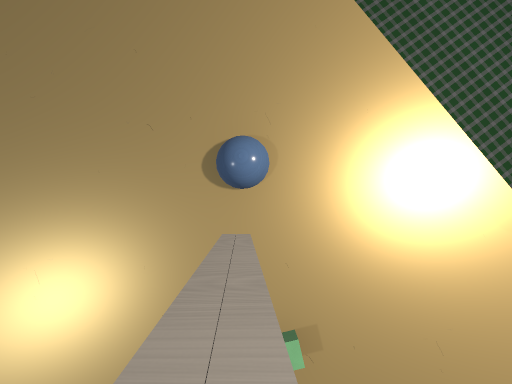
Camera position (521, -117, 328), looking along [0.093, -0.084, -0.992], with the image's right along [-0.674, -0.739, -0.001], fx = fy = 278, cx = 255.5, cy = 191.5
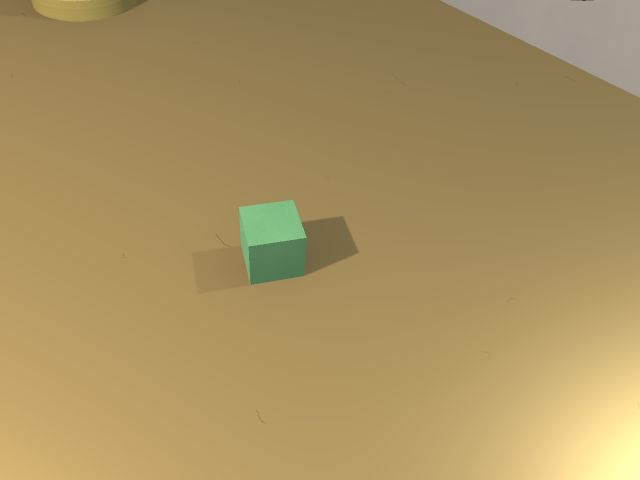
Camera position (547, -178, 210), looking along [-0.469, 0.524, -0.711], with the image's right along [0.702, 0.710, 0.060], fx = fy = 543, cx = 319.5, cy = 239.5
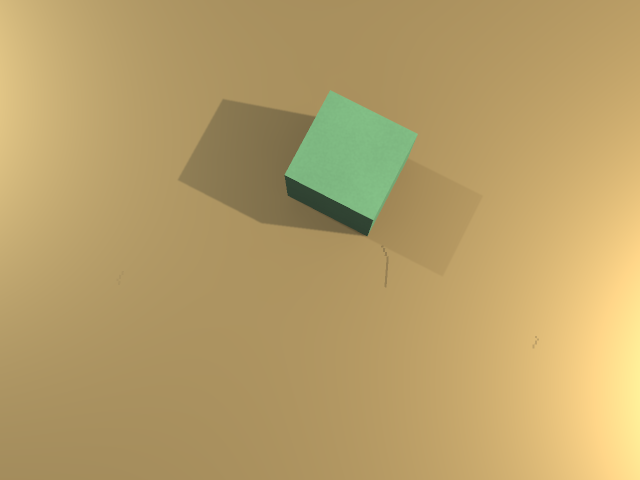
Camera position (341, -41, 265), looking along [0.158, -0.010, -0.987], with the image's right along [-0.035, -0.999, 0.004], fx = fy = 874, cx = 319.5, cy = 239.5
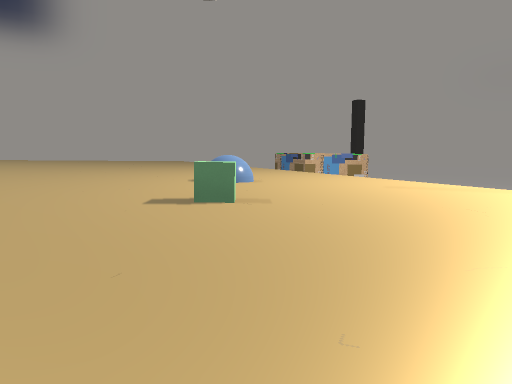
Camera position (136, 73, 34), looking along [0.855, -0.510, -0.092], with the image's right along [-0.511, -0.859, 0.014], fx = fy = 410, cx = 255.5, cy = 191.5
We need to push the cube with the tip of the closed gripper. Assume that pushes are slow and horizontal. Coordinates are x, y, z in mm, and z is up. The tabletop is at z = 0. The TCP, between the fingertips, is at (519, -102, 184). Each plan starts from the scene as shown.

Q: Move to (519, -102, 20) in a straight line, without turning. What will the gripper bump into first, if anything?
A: Nothing

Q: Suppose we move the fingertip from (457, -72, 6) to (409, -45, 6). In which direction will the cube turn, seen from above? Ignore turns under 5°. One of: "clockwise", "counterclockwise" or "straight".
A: counterclockwise

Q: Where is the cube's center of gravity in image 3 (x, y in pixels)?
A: (349, 166)

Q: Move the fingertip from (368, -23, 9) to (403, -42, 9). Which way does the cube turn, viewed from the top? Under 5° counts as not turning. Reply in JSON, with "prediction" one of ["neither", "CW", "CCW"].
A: {"prediction": "CW"}

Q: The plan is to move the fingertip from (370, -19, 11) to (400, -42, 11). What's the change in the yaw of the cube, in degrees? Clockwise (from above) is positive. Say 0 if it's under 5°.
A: 17

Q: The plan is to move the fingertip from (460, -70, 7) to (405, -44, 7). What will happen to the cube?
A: It slides, and turns counterclockwise by about 75° (seen from above).
